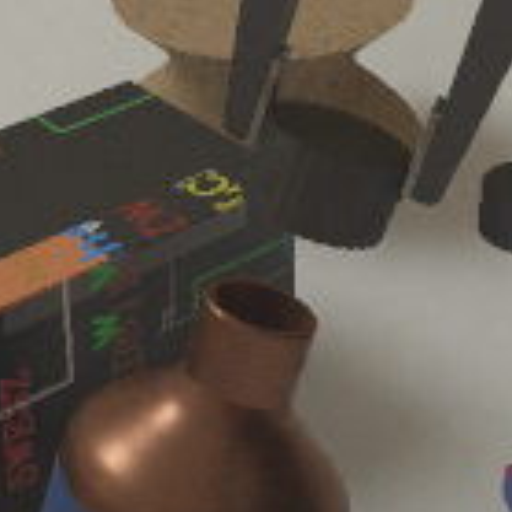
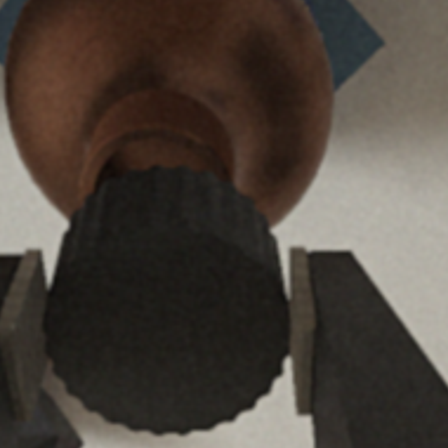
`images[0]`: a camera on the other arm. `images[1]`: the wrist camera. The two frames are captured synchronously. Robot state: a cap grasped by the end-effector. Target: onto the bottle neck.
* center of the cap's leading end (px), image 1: (311, 211)
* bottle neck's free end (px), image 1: (261, 306)
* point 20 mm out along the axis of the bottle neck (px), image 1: (294, 205)
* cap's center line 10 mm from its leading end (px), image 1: (330, 160)
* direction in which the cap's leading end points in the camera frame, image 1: [-0.28, 0.89, 0.35]
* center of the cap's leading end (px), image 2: (171, 269)
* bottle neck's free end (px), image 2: (157, 201)
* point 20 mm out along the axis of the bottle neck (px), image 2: (146, 273)
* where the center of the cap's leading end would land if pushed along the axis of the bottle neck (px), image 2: (179, 198)
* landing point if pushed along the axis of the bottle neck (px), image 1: (278, 311)

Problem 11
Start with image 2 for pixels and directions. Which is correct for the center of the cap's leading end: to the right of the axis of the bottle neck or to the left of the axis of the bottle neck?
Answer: right

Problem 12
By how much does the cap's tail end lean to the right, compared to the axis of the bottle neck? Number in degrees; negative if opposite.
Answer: +2

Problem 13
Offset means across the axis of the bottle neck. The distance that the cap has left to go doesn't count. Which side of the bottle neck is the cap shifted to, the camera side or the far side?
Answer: The camera side, 0.9 mm.

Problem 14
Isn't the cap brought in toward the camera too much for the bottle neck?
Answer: Yes
